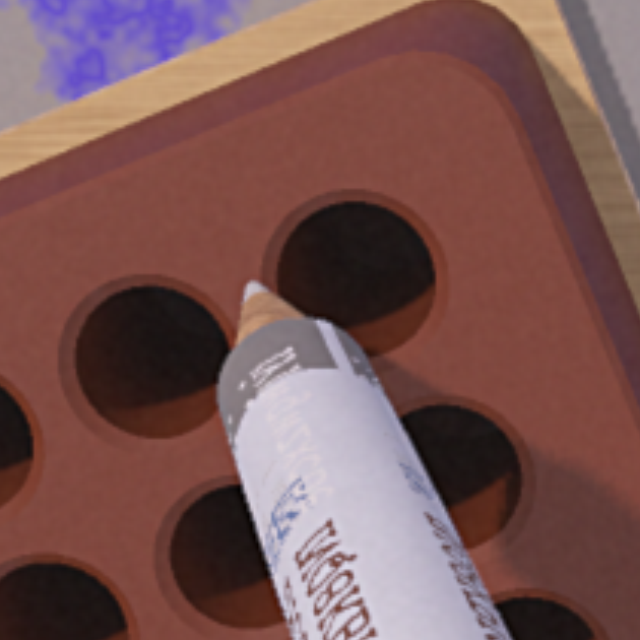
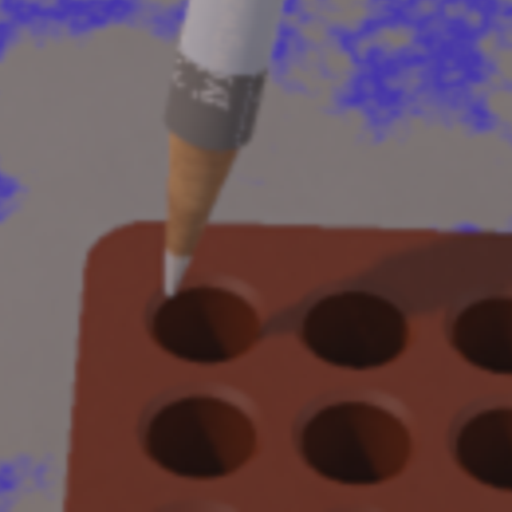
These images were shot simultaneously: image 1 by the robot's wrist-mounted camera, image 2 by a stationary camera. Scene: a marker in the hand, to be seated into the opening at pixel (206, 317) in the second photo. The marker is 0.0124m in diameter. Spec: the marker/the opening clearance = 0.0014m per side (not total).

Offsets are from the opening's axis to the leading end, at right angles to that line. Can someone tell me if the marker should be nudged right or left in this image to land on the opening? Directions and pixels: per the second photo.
It should be nudged right.

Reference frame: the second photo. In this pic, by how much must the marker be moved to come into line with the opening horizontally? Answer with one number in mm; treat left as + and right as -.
-5.2 mm

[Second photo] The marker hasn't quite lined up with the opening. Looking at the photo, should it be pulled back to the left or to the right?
It should be pulled back to the right.

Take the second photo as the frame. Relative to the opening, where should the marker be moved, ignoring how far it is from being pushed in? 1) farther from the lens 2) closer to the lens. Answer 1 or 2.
1

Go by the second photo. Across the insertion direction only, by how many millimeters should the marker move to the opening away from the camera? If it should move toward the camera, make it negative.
+6.5 mm

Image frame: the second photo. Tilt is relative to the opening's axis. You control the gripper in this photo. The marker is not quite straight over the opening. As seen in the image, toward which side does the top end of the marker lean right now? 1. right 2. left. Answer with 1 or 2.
1

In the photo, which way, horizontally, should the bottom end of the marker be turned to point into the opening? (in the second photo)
Right

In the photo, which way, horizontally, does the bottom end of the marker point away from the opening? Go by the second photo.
Left

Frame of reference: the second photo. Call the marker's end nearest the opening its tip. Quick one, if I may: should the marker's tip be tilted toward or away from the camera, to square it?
Away

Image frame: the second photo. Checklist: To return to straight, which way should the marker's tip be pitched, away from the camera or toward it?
The tip should be pitched 11° away from the camera.

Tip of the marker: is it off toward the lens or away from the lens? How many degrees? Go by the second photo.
Toward the lens, 11°
